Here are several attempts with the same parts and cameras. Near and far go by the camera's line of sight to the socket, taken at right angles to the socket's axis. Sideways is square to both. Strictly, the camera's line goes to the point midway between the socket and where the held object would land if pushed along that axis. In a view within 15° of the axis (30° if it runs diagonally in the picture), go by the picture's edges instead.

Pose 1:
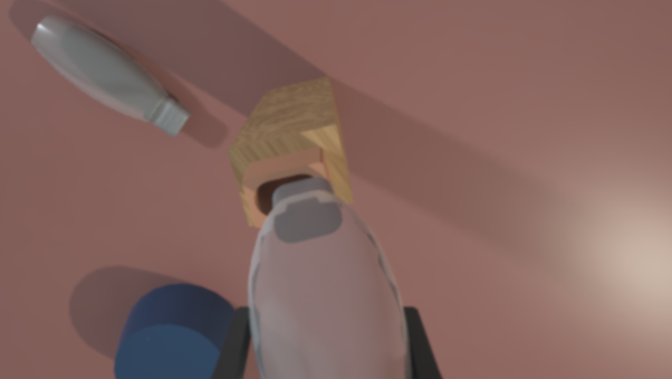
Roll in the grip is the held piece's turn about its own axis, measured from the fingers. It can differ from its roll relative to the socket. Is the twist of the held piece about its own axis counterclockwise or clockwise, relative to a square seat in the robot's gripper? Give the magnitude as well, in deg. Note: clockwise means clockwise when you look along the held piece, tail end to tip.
12.4 degrees counterclockwise

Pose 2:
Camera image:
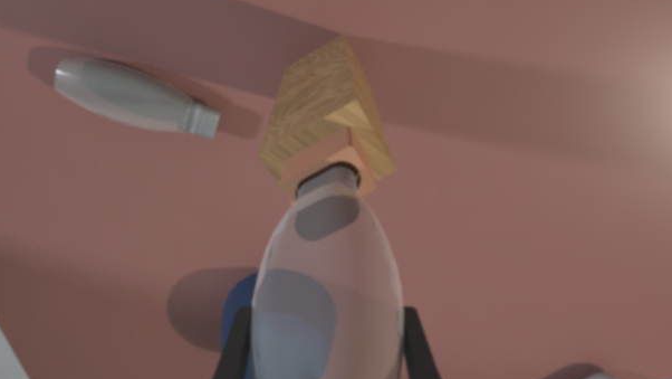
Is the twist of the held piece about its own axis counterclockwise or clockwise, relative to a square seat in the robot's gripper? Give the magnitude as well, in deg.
30.1 degrees counterclockwise

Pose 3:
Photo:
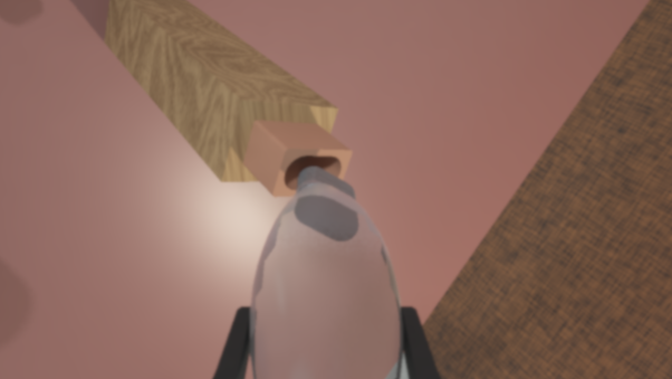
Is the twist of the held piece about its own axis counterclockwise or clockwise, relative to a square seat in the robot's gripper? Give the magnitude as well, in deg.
30.8 degrees clockwise

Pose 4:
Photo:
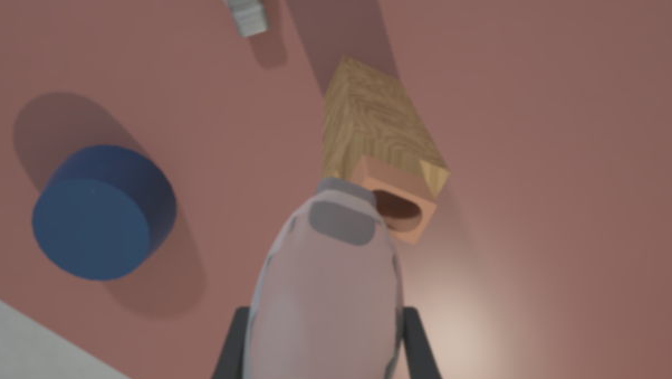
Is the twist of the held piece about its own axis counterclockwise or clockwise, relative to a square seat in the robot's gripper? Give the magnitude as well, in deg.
19.5 degrees clockwise

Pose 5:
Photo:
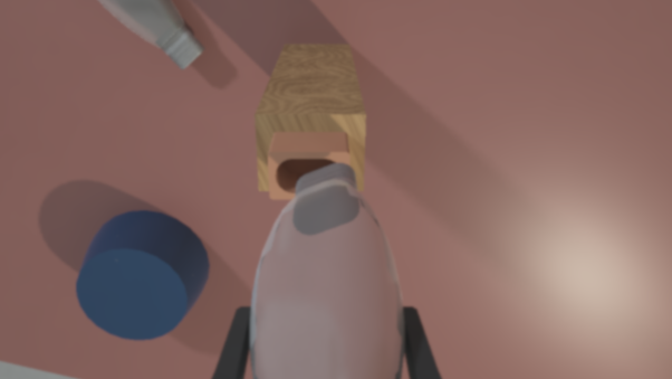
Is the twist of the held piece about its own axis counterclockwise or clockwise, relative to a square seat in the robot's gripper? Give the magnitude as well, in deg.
22.6 degrees counterclockwise

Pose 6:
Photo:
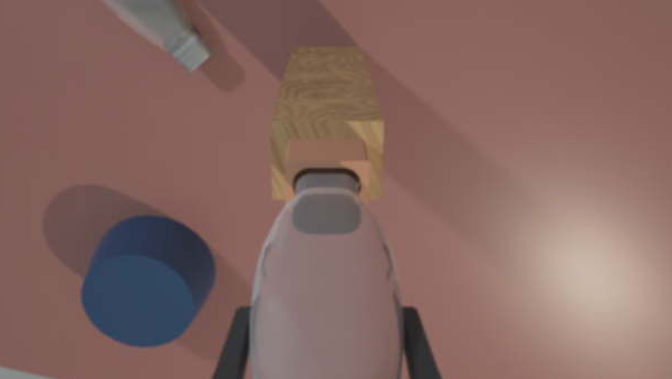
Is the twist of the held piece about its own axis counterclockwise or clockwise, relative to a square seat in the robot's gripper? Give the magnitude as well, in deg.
0.0 degrees
